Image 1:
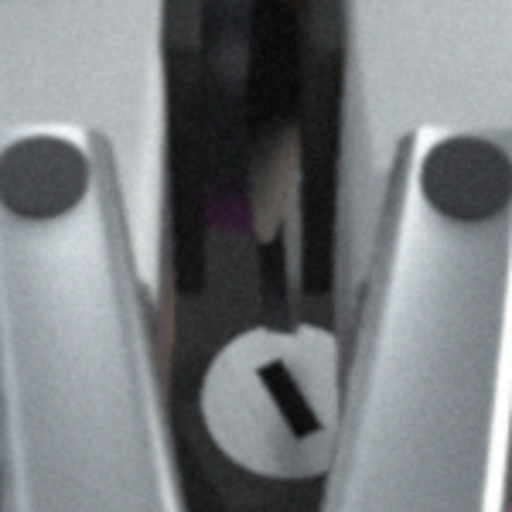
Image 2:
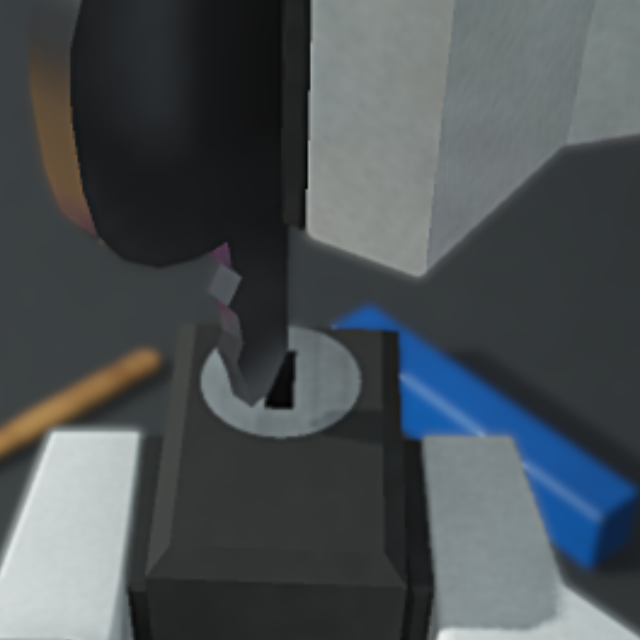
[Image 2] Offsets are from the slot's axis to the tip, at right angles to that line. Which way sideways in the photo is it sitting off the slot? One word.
left

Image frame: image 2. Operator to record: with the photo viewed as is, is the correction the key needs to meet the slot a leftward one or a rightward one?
Rightward

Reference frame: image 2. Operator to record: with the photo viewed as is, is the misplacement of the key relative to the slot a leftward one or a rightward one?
Leftward

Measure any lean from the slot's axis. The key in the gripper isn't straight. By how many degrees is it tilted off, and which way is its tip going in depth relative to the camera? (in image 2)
6°, tip away from the camera

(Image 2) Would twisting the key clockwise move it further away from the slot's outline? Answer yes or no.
Yes

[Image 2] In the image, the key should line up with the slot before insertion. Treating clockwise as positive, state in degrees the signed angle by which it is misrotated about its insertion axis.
+39°

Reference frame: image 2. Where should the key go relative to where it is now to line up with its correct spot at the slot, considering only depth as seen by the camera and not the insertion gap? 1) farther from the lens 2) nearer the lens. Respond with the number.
1
